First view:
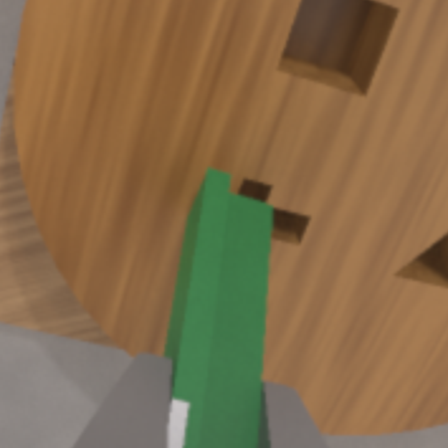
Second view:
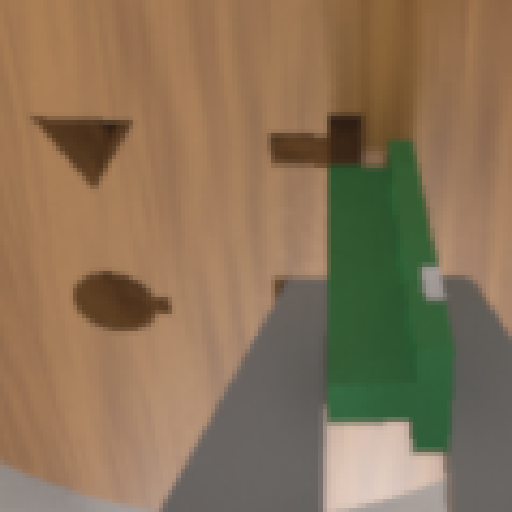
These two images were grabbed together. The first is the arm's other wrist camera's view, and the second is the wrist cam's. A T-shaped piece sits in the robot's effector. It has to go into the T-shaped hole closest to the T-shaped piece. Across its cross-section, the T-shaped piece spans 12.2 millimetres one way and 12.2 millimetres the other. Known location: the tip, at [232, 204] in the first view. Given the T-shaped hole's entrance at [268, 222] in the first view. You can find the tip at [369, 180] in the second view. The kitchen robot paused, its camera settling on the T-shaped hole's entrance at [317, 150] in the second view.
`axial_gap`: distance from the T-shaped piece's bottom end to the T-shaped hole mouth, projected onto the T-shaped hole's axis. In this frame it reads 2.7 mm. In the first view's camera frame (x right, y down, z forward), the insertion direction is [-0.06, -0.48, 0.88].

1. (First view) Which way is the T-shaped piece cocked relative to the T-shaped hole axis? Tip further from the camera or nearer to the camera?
Nearer

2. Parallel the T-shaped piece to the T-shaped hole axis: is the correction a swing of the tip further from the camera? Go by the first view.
Yes

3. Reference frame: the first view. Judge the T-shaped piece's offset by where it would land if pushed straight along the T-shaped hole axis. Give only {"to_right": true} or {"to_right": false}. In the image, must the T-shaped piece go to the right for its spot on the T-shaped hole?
{"to_right": true}

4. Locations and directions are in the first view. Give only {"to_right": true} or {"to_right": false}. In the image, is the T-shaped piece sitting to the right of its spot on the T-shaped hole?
{"to_right": false}

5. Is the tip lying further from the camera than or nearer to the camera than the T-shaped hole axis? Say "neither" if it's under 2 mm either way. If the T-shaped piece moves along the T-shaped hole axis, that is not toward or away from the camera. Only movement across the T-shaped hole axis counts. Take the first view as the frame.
Nearer

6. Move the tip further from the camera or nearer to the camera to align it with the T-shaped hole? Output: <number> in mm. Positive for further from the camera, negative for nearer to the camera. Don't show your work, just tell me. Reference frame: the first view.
6.4

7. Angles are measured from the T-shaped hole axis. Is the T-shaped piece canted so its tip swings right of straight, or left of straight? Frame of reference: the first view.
Right
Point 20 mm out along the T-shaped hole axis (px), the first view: [285, 289]
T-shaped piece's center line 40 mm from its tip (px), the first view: [207, 424]
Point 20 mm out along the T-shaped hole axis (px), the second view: [306, 246]
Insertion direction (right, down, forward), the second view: [0.05, -0.52, 0.85]
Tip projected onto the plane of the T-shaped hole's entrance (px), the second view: [370, 168]
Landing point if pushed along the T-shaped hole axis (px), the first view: [231, 196]

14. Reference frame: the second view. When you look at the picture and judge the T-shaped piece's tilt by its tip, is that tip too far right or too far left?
The tip is too far left.

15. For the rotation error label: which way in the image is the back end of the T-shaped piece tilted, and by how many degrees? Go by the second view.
Right, 2.3°
